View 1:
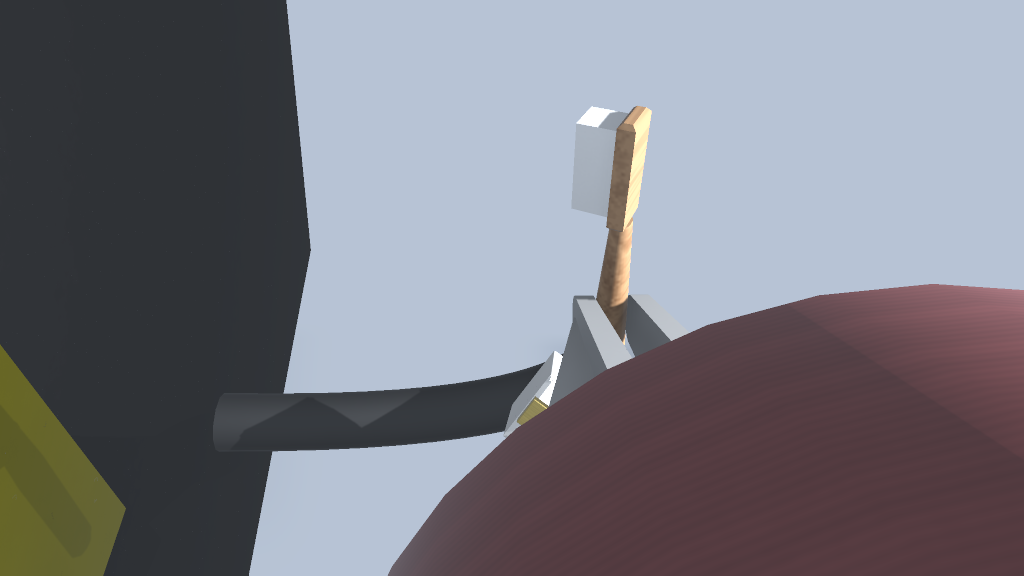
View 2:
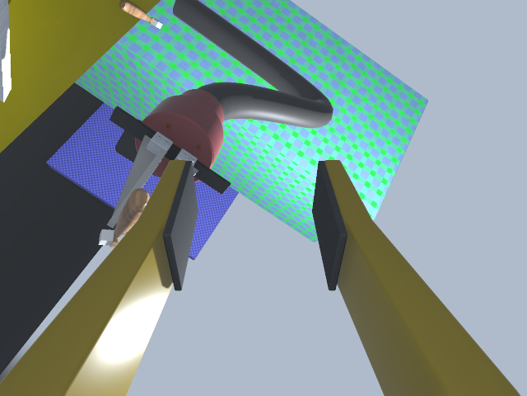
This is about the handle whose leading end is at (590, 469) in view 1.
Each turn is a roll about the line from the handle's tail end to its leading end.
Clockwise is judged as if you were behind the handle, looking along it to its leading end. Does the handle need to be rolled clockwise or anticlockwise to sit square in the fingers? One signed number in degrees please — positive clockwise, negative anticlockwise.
-27
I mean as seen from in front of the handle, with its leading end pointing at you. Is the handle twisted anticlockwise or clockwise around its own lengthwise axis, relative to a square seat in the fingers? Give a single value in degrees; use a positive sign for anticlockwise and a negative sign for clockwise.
+27
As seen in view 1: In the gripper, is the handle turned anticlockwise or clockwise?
clockwise
